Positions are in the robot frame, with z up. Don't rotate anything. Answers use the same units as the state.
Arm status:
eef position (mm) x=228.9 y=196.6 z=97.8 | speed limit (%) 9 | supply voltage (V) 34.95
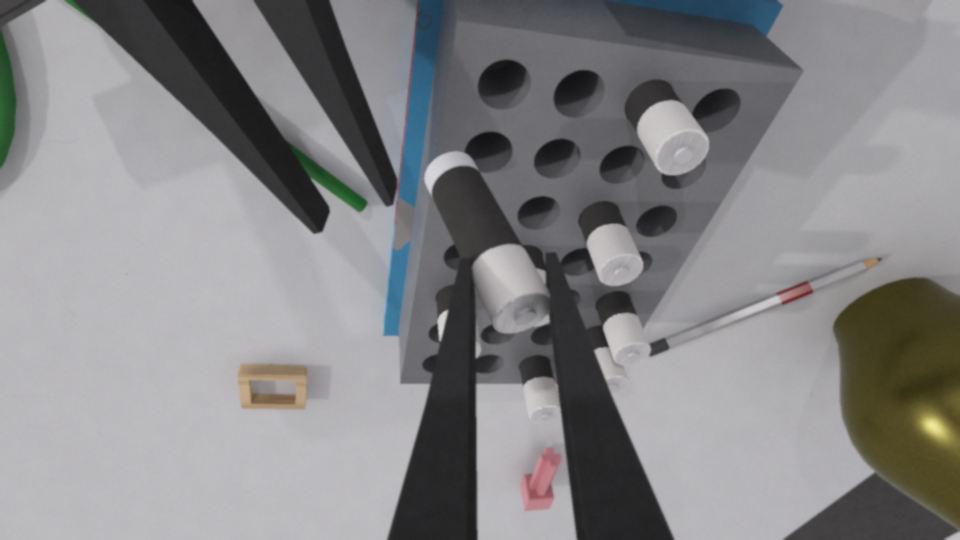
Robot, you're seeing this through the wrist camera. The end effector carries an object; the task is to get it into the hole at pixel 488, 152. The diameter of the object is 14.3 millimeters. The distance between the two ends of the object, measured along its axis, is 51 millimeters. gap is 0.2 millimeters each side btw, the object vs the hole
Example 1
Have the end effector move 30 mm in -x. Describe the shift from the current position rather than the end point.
x=-30.0 y=0.0 z=0.0
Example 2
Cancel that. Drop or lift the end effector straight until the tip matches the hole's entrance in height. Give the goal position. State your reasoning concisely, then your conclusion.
Now at x=228.9 y=196.6 z=97.8
Move by x=0.0 y=0.0 z=-17.4
x: 228.9 + 0.0 = 228.9
y: 196.6 + 0.0 = 196.6
z: 97.8 - 17.4 = 80.4
So: x=228.9 y=196.6 z=80.4
